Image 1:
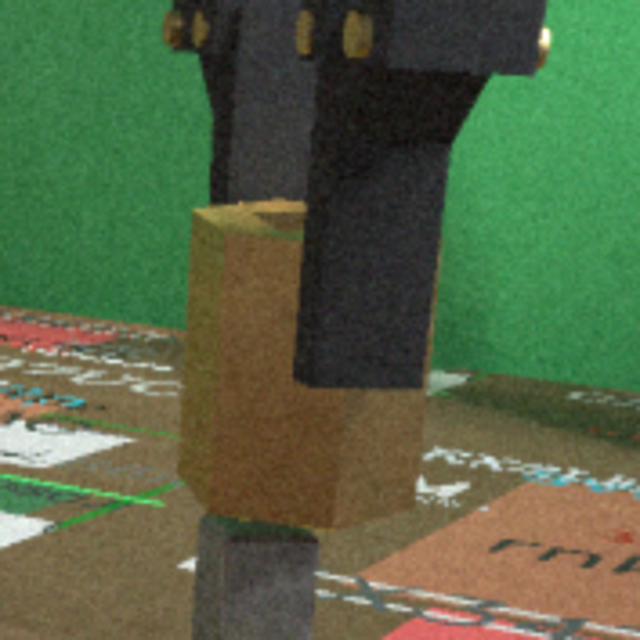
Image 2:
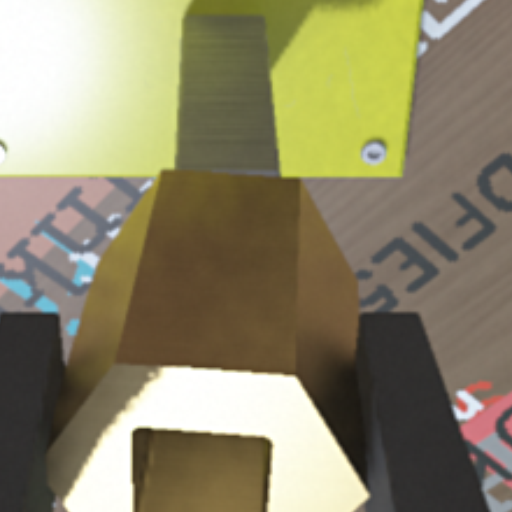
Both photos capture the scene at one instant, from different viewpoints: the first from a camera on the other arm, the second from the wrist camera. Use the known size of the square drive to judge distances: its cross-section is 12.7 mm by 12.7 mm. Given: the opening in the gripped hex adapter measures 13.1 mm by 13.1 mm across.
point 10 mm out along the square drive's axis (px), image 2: (228, 269)
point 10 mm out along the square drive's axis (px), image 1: (264, 446)

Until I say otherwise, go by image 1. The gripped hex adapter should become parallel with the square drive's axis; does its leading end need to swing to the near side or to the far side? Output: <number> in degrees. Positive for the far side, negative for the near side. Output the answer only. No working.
-5.1

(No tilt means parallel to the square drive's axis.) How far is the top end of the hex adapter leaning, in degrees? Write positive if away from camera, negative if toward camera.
-5.1°

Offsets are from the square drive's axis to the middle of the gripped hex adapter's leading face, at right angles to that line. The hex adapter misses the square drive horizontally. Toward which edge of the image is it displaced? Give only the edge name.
right

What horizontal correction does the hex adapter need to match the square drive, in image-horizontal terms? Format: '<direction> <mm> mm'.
left 4.2 mm
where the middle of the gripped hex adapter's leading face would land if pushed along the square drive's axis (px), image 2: (226, 250)

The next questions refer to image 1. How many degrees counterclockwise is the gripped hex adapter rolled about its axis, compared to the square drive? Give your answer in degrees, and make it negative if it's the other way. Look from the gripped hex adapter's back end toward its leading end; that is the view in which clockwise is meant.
-1.5
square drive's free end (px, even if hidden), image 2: (227, 220)
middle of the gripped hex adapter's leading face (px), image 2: (226, 270)
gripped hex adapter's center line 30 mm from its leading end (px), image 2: (204, 445)
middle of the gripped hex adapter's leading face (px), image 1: (294, 492)

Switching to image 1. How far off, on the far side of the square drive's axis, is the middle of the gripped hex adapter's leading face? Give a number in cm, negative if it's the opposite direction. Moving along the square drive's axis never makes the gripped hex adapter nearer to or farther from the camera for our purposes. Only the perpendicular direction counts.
0.14
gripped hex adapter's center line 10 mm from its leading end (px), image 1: (300, 417)
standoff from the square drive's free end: 0.40 cm
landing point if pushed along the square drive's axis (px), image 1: (292, 523)
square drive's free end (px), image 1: (258, 523)

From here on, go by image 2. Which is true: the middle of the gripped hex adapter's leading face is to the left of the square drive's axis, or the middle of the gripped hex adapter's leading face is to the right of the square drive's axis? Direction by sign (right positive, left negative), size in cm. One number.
-0.02
